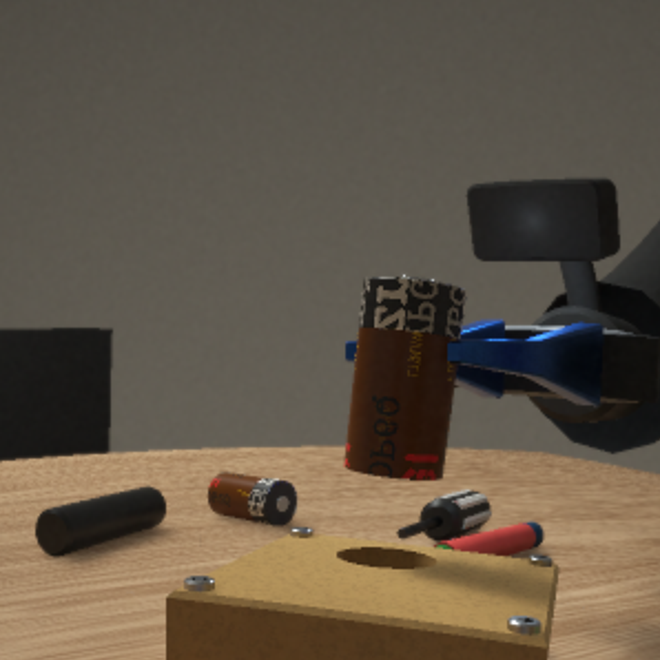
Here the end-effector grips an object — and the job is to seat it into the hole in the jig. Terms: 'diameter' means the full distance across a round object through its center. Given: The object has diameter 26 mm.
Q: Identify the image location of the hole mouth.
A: [386, 557]

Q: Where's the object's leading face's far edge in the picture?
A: [393, 466]

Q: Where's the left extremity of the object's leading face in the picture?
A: [343, 466]

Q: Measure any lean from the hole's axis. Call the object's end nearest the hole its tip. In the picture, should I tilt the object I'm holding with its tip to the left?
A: No

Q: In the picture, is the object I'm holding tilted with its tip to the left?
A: Yes

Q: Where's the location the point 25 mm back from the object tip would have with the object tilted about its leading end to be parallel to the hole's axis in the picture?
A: [399, 377]

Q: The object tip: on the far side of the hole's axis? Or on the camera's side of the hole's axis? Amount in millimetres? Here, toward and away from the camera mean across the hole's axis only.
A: Unclear from this view: somewhere between 3.0 mm to the camera's side and 10.0 mm to the far side. I'd look again from closer, or from another side.

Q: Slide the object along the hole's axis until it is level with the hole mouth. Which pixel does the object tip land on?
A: [387, 557]

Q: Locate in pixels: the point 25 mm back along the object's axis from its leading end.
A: [404, 378]

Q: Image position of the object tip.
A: [393, 472]

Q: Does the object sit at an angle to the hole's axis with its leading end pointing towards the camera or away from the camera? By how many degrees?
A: 2° away

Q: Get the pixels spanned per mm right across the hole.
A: 3.8

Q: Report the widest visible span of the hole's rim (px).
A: 101

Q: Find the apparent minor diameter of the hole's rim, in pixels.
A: 20
